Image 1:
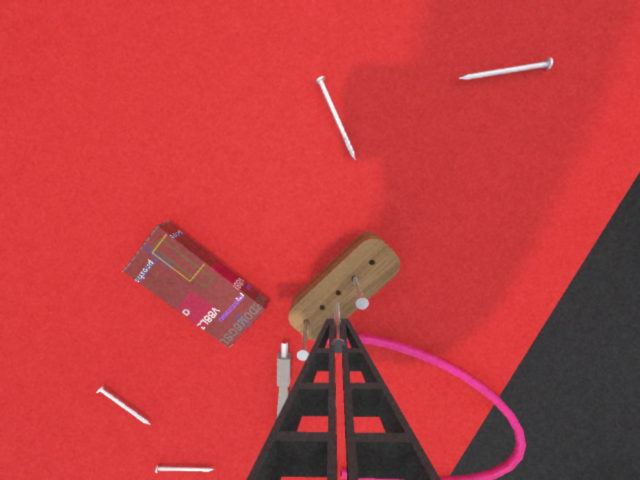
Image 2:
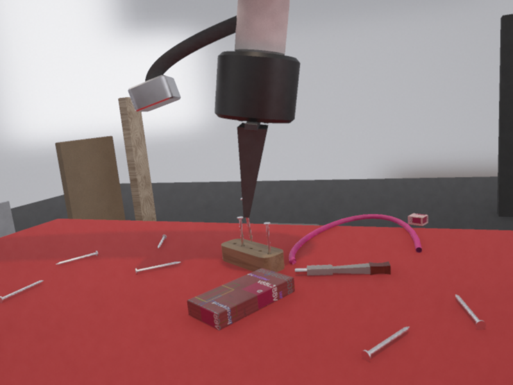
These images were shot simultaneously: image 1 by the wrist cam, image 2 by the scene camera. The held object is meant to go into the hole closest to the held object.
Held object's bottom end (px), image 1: (336, 300)
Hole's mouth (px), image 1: (338, 293)
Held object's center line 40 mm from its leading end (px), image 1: (337, 335)
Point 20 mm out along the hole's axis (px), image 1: (340, 309)
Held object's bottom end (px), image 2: (251, 242)
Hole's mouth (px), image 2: (251, 248)
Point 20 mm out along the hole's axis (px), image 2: (249, 230)
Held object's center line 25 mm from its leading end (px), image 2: (247, 219)
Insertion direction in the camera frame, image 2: [0.09, 0.98, 0.19]
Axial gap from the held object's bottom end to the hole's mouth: 7.0 mm
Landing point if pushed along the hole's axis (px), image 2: (252, 248)
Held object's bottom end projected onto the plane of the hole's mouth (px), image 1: (336, 295)
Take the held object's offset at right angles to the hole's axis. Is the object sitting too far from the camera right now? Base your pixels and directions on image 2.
No
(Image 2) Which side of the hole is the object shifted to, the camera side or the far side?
The camera side, 1.5 mm.
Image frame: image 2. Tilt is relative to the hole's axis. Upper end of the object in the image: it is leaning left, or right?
left
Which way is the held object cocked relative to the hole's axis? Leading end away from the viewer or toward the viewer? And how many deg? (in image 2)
Away, 2°
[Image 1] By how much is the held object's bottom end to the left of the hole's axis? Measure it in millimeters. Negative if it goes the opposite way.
1.4
